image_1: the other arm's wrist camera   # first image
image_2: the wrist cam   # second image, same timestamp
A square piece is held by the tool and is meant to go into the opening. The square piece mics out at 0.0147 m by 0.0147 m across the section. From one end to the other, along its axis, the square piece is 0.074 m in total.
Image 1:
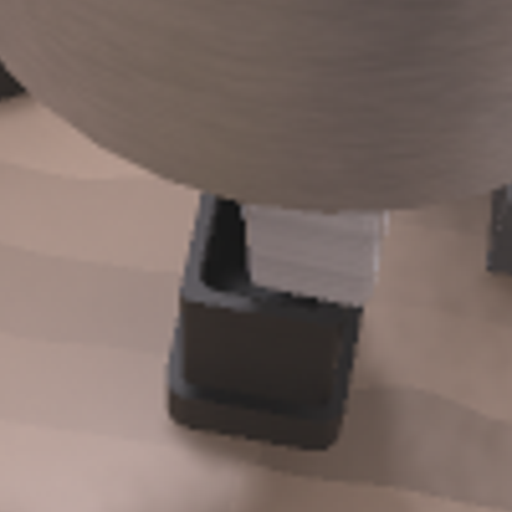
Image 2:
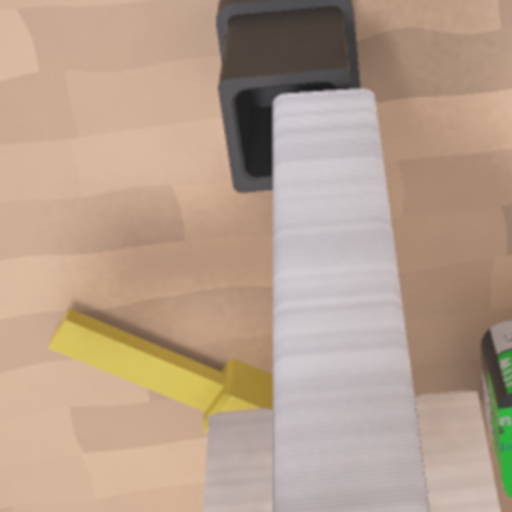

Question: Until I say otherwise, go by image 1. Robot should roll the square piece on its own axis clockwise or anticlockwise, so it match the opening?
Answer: anticlockwise
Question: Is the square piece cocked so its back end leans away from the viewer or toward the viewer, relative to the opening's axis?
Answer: toward
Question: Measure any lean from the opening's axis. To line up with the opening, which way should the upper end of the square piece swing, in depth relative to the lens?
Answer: Away from the lens
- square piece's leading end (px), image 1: (321, 237)
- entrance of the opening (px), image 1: (274, 239)
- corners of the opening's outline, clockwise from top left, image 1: (224, 173), (348, 195), (326, 308), (199, 285)
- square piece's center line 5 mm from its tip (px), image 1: (321, 225)
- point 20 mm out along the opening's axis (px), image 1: (281, 158)
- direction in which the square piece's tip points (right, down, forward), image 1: [0.07, 0.28, 0.96]
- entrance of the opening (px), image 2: (290, 132)
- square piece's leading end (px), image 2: (326, 130)
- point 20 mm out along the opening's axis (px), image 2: (290, 205)
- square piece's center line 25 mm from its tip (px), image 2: (334, 256)
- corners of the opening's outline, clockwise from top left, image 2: (233, 92), (336, 82), (345, 170), (246, 180)
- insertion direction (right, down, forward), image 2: [-0.09, -0.42, 0.90]
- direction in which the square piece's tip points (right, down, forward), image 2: [-0.09, -0.60, 0.80]
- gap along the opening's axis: 2 mm
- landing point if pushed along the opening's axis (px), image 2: (325, 125)
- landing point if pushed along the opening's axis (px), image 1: (320, 243)
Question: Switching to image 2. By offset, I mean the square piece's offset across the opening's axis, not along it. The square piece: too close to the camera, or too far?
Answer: Too close
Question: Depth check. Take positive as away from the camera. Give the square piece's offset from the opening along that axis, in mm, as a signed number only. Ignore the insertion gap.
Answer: -1
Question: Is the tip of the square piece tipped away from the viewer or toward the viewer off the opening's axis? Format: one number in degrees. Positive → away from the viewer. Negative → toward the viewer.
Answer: -12
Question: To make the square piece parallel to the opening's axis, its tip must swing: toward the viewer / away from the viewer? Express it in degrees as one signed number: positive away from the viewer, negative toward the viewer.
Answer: 12
